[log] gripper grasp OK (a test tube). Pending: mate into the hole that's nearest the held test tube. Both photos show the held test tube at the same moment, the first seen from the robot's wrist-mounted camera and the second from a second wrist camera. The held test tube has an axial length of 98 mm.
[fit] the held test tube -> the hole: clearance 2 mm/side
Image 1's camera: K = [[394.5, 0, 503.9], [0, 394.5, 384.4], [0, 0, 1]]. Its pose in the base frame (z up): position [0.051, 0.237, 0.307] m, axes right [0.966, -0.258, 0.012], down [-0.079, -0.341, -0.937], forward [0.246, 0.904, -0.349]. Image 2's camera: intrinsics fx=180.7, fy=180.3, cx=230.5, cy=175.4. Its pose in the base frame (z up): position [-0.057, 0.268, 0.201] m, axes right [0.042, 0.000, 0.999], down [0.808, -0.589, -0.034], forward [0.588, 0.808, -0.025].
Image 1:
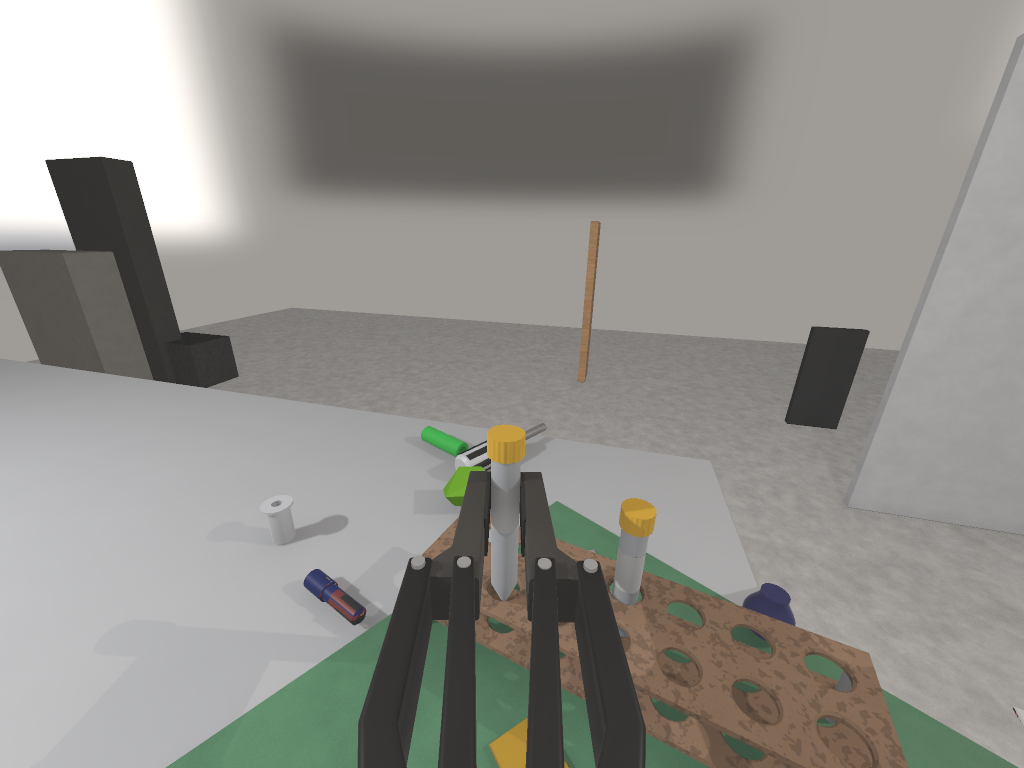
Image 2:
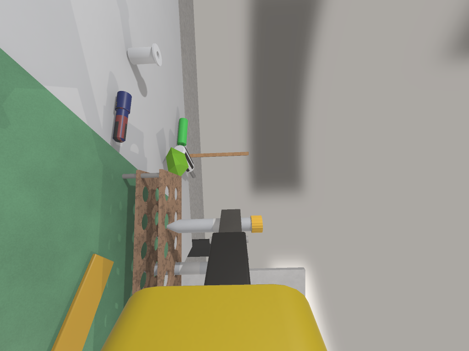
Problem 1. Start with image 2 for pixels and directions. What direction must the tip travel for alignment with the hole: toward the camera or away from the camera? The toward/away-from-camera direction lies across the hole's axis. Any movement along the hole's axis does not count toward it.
Away

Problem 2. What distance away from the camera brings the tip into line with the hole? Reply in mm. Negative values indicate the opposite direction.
8.3
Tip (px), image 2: [167, 226]
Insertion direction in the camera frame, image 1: [-0.01, 0.94, 0.35]
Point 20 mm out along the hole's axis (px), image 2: [186, 220]
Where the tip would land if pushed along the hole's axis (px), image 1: [503, 601]
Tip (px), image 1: [503, 598]
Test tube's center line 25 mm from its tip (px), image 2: [191, 225]

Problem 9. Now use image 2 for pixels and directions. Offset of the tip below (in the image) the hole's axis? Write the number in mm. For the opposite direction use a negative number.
5.7

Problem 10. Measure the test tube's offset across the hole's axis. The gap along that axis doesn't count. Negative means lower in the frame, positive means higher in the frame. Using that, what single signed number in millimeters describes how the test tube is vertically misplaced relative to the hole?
-5.7 mm
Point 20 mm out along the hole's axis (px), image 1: [504, 557]
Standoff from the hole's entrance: 2.5 mm
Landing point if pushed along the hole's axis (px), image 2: [164, 226]
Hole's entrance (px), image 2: [168, 221]
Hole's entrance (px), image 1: [504, 585]
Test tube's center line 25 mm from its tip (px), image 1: [504, 561]
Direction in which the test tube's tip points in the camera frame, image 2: [-1.00, 0.04, 0.02]
